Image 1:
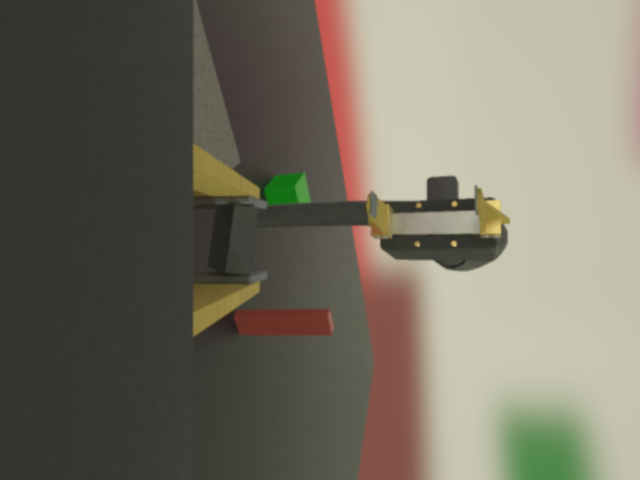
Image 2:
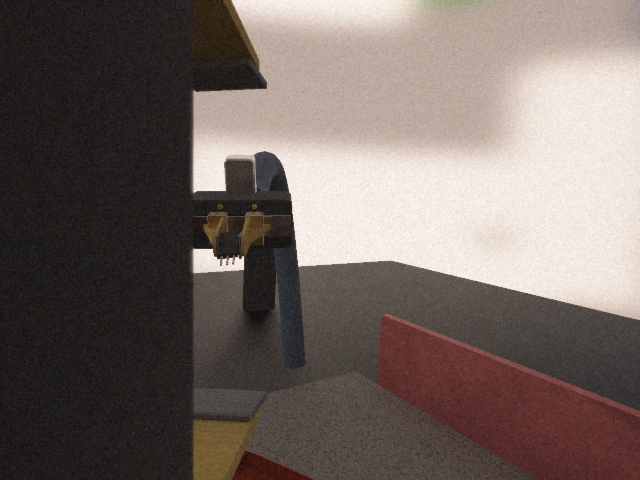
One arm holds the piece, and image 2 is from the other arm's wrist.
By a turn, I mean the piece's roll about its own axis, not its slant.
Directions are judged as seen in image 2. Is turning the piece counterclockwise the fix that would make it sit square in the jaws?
no
